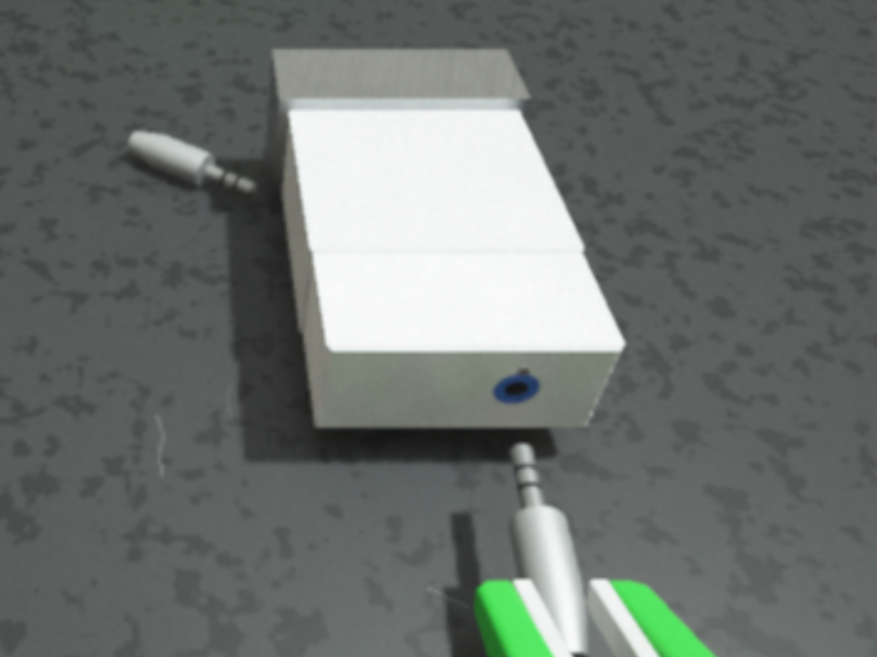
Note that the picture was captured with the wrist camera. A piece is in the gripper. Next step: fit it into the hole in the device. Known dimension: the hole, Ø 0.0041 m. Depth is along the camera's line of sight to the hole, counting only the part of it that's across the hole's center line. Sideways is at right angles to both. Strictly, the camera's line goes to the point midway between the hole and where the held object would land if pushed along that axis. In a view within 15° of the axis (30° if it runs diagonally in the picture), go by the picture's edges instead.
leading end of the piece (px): (520, 448)
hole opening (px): (516, 389)
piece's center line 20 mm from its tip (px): (544, 558)
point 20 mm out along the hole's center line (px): (550, 489)
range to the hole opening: 17.2 cm
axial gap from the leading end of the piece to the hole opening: 10.9 mm
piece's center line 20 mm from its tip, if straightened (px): (556, 560)
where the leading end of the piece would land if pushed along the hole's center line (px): (503, 396)
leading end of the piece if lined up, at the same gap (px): (534, 441)

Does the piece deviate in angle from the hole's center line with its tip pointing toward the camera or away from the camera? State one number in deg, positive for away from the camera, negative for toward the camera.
3

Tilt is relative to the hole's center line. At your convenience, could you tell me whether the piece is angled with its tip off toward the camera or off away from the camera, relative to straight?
Away

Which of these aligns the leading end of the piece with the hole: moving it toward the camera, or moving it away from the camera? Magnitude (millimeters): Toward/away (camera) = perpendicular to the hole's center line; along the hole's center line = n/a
1.0 mm toward

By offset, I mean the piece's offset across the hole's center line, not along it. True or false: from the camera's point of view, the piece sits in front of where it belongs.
False

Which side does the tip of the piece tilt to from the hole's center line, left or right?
right
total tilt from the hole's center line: 5°
